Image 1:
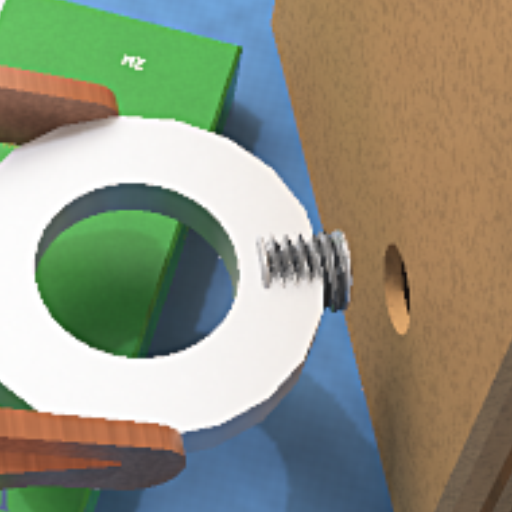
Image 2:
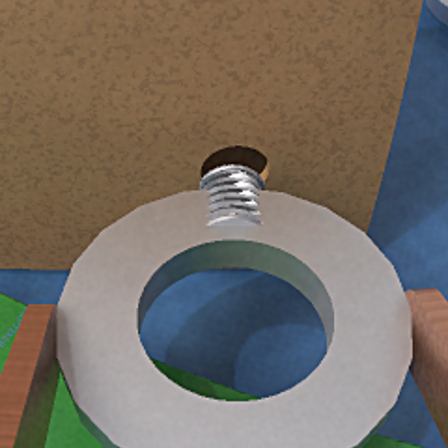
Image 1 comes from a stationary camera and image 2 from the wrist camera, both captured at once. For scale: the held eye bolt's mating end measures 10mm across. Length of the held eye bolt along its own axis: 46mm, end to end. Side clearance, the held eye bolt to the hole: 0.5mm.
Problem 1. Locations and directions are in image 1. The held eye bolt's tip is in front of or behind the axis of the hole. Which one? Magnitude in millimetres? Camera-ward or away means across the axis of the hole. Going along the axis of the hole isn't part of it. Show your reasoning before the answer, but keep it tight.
Image 1: tip at (344, 271), hole at (396, 289)
Image 2: tip at (231, 186), hole at (235, 171)
Let g be the gap along the axis, d the offset away from image 1's camera, and s the offset downward in image 1
s ≈ -2.8 mm
In image 1 it looks 5.7 mm out along the axis: 0.97 g + 0.26 d = 5.7
In image 2 it looks -0.8 mm across the axis (right is positive): -0.6 d + 0.8 s = -0.8
Solving: g = 6.5 mm, d = -2.4 mm
So: 2.4 mm in front
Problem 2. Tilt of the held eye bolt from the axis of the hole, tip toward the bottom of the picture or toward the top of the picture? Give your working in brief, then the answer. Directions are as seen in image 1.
Tip at (344, 271)
30 mm back along its center line: (90, 283)
If it were straight, that would be at (91, 297)
The difference has a component of 13.5 px toward the top of the picture
At about 8.53 px/mm, that's 13.5 / 8.53 = 1.6 mm
Its tail end leans asin(1.6 / 30) = 3° that way, so its tip points toward the bottom of the picture
So: Down
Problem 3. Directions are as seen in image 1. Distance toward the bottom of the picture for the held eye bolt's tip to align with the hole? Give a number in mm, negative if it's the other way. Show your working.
Tip at (344, 271), hole at (396, 289)
Gap along the axis ≈ 6.6 mm
Pushed straight in, it lands at (398, 265)
Its miss has a component of 23.4 px toward the top of the picture
Scale that way ≈ 8.46 px/mm
Offset = 23.4 / 8.46 = 2.8 mm
So: 2.8
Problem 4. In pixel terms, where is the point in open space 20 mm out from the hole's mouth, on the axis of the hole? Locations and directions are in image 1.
(230, 306)
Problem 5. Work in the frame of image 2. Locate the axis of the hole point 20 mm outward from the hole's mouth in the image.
(246, 271)
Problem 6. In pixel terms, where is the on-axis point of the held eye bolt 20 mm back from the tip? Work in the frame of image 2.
(234, 296)
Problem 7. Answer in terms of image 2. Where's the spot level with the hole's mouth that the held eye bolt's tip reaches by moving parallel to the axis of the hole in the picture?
(228, 156)
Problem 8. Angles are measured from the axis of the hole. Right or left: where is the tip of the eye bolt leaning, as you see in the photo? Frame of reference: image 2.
right
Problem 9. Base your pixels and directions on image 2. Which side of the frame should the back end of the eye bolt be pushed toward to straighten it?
Right
